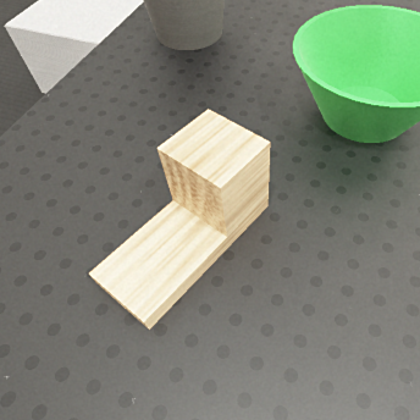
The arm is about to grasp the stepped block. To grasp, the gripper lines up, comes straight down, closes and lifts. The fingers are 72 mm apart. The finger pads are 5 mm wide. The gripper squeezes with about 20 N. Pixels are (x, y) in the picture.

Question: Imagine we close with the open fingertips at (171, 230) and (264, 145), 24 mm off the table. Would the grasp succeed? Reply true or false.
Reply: true
